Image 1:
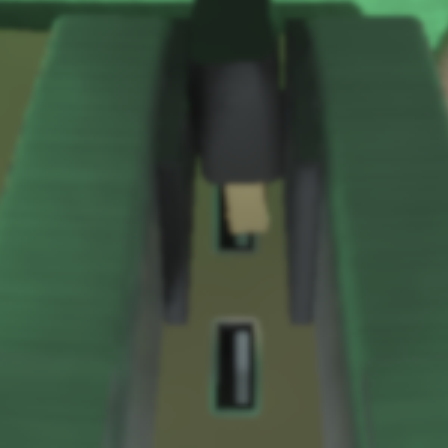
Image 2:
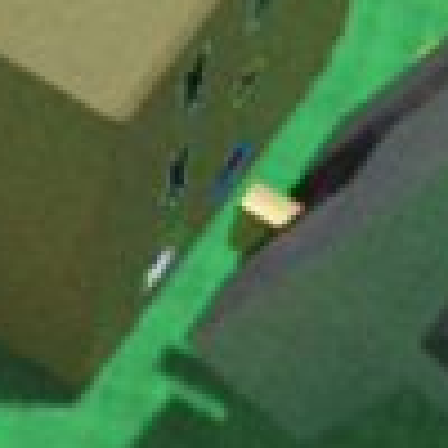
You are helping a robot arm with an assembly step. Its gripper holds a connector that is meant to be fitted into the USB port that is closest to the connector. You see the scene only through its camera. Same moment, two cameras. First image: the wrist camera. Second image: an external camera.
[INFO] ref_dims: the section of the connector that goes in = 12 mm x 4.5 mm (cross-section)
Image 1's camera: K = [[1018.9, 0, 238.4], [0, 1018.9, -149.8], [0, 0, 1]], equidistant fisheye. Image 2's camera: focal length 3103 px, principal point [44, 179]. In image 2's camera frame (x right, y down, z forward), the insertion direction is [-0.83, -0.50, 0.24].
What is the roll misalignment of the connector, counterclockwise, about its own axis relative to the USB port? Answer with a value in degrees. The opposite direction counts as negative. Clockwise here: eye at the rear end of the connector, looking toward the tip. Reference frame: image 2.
0
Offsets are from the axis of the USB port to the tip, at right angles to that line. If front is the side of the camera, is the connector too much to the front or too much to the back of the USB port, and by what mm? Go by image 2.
Too much to the front, 3.7 mm.
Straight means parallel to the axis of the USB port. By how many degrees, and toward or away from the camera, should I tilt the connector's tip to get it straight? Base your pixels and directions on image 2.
5 degrees, away from the camera.
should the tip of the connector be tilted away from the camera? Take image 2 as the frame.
yes
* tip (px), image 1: [249, 193]
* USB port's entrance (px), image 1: [235, 211]
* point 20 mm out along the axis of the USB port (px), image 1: [235, 130]
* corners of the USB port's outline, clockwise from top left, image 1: [218, 173], [253, 173], [253, 250], [217, 250]
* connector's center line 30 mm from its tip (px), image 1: [232, 31]
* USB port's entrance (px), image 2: [176, 176]
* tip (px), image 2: [238, 212]
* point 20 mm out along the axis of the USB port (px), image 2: [304, 251]
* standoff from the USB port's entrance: 10.5 mm
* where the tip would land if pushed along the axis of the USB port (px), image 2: [171, 172]
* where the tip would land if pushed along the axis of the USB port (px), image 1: [248, 232]
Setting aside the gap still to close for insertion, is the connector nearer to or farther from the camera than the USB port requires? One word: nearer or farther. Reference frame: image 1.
nearer
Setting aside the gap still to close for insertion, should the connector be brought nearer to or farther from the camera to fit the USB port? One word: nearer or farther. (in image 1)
farther
